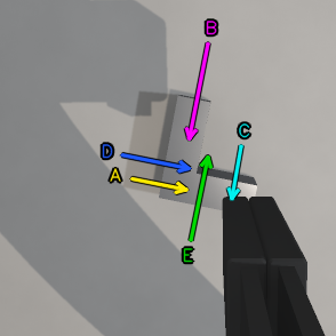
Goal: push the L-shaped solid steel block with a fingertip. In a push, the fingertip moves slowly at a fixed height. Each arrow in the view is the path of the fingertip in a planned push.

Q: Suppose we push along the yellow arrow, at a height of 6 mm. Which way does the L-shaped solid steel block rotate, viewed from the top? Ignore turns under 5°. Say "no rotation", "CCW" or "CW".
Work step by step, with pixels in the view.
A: The push goes from (132, 178) to (185, 189).
In the view, it goes mostly right.
The center of mass is at (199, 163).
The push's line passes below the center of mass.
Pushing right, below the center of mass, turns it counterclockwise.
Answer: CCW
